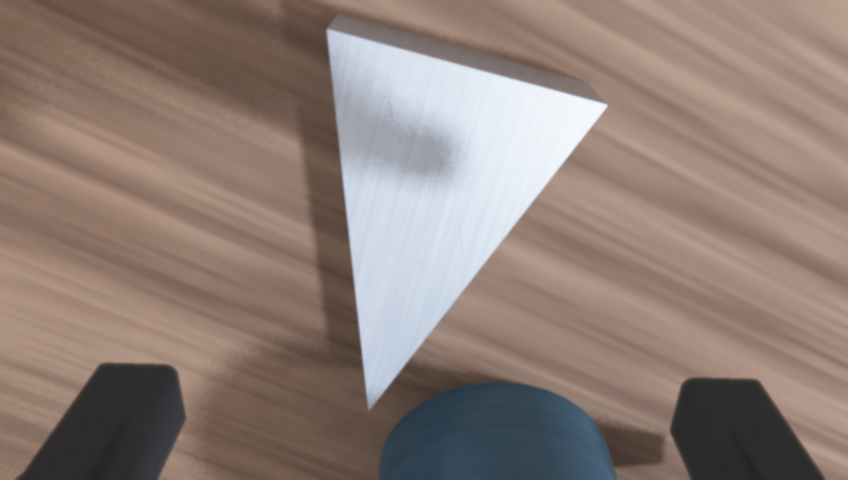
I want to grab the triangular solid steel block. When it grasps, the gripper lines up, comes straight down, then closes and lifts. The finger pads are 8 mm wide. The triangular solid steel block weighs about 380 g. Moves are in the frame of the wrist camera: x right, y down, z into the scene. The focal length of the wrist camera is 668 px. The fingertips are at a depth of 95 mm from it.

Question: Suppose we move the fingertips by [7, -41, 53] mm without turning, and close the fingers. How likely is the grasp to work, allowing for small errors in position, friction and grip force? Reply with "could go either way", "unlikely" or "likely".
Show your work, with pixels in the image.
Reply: Open fingertips: [299, 155] and [614, 163]
Their height above the table: 12 mm
Way in: clear.
The fingers overlap it by 6 mm from their tips.
Width at the pads: 48 mm
Once gripped, the pads press on it about 20° from head-on.
Weight: about 380 g
Center of mass: [430, 187], 9 mm horizontally from the middle of where it's gripped
The pads can hold that.
Answer: likely
